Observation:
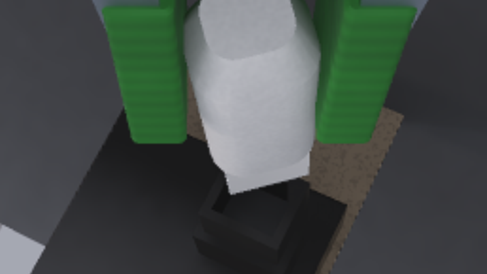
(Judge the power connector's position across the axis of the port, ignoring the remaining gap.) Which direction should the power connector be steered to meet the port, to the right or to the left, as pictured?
It should be steered to the left.
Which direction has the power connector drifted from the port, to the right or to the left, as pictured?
It has drifted to the right.
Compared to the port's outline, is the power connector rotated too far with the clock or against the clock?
against
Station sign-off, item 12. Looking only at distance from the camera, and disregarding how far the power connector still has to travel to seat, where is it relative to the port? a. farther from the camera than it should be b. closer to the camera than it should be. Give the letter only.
b
